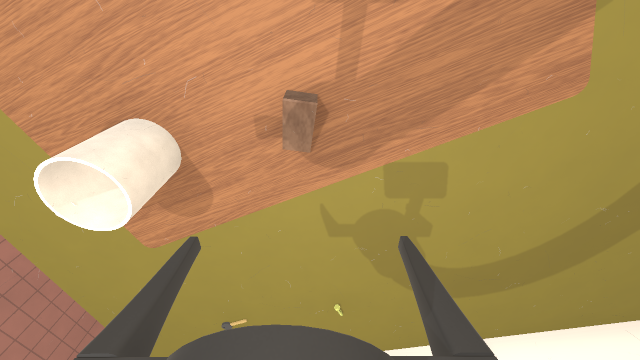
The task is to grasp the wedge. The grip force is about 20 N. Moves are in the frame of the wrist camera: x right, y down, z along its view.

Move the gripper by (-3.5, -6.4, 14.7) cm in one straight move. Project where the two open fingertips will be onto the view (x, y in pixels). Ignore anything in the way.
(230, 148) and (323, 148)

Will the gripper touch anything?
No
